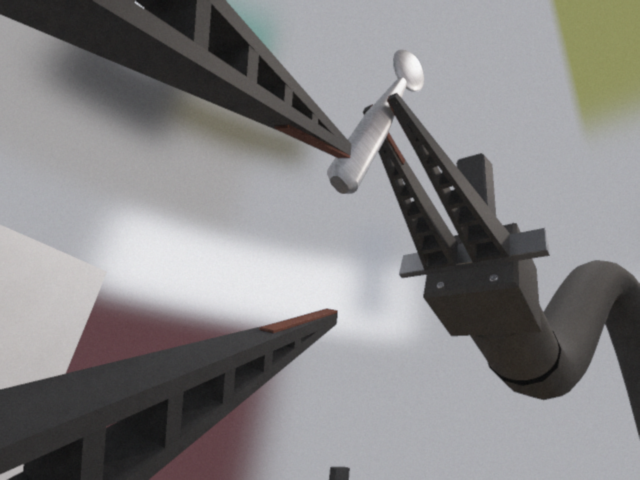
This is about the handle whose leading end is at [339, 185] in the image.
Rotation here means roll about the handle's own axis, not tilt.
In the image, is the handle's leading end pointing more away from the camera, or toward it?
toward

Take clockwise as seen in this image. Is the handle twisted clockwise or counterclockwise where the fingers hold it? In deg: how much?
counterclockwise, 12°
